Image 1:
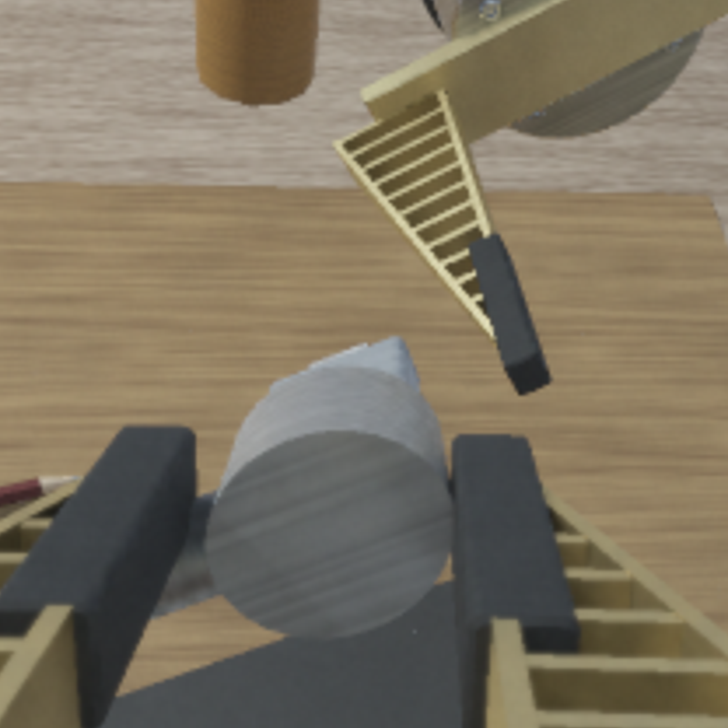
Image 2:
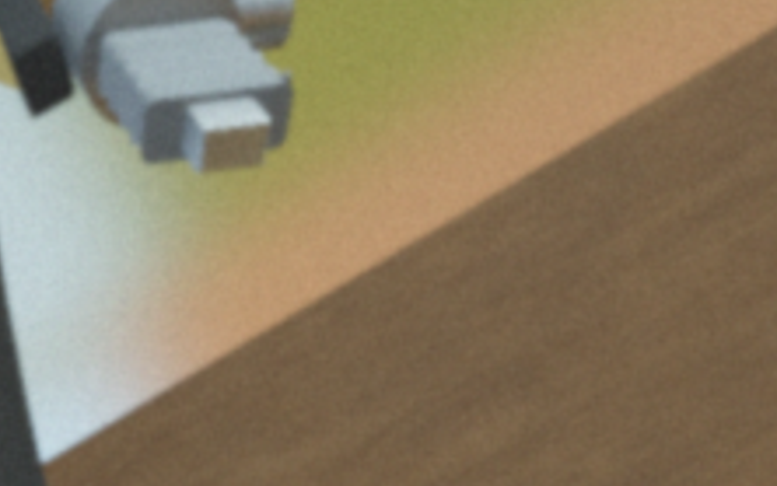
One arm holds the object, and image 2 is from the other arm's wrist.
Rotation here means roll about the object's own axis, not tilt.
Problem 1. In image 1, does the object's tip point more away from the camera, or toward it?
Away
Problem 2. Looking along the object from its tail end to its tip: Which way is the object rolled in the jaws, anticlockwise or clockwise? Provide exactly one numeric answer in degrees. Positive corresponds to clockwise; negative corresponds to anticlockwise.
-22
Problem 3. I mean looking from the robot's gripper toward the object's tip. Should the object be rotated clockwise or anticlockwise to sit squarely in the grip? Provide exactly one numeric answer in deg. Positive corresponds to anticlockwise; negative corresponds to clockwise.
-22
